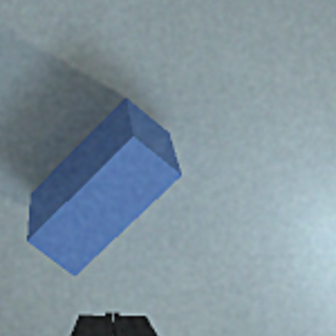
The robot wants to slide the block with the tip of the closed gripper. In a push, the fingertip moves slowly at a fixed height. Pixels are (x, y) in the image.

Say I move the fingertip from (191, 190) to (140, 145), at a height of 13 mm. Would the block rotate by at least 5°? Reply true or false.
true
